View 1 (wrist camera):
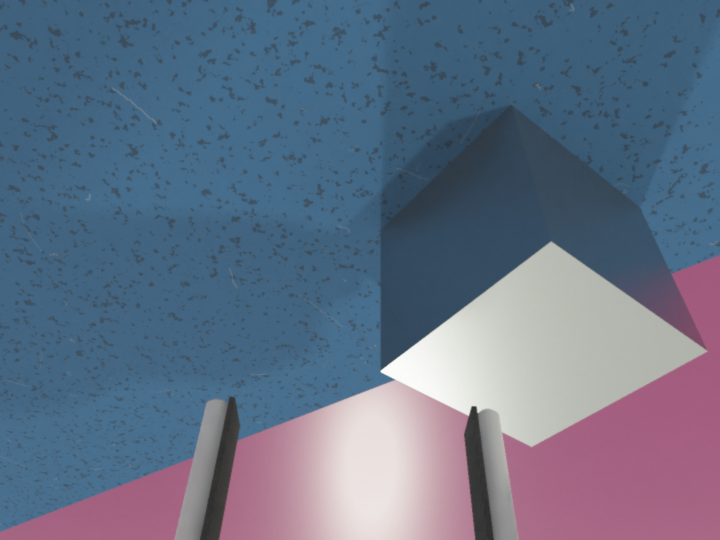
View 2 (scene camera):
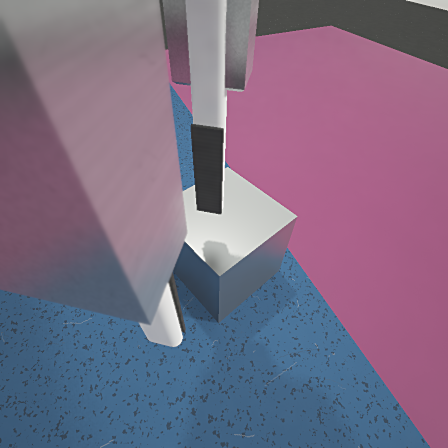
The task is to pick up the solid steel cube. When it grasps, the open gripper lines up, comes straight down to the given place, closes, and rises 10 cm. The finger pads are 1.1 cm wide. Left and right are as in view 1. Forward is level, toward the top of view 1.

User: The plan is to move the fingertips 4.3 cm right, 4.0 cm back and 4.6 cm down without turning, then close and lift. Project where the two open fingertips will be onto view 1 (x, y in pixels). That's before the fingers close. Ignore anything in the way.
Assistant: [419, 360] and [578, 366]

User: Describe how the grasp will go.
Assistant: It slips out as the fingers close.
